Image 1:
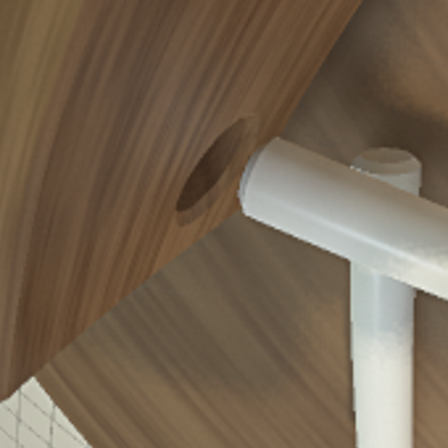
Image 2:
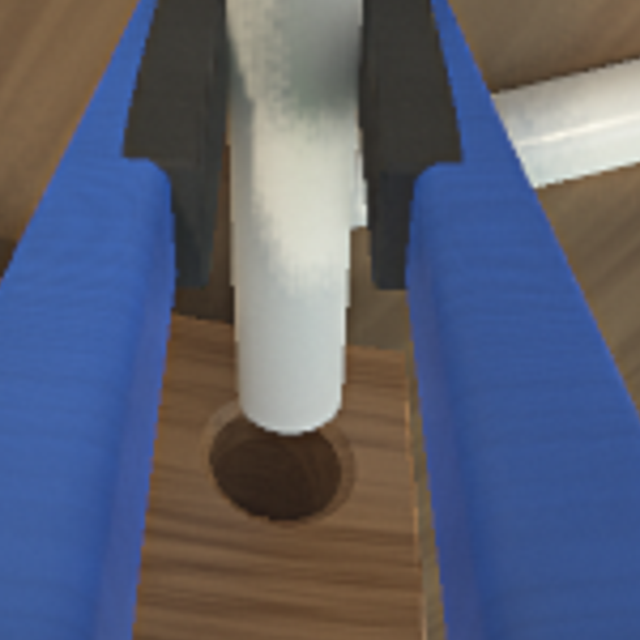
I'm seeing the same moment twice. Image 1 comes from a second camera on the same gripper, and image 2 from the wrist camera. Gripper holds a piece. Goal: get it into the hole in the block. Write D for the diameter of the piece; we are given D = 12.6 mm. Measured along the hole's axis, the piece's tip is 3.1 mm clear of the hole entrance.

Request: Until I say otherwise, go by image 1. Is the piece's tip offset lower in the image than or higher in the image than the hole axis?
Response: higher
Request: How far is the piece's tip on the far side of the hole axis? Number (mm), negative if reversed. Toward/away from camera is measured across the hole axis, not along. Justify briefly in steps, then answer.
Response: Image 1: leading end at (253, 172), hole at (218, 170)
Image 2: leading end at (289, 402), hole at (278, 457)
Let g be the gap along the axis, d the offset away from image 1's camera, and s the offset downward in image 1
s ≈ -3.0 mm
In image 1 it looks 4.7 mm out along the axis: 0.96 g + 0.3 d = 4.7
In image 2 it looks 7.0 mm out along the axis: 0.58 g + 0.79 d - 0.21 s = 7.0
Solving: g = 3.1 mm, d = 5.8 mm
So: +5.8
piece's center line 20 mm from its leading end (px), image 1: (370, 222)
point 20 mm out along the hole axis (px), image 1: (325, 252)
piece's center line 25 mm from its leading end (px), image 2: (291, 250)
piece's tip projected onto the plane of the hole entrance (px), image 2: (284, 416)
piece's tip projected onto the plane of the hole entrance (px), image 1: (238, 160)
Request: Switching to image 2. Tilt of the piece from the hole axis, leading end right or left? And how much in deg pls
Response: 14° right
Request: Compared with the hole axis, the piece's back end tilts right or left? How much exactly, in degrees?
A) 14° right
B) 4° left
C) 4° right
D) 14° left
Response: D
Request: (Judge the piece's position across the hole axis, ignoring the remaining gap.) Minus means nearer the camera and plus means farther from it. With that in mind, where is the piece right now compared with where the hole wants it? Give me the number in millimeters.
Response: +6.4 mm
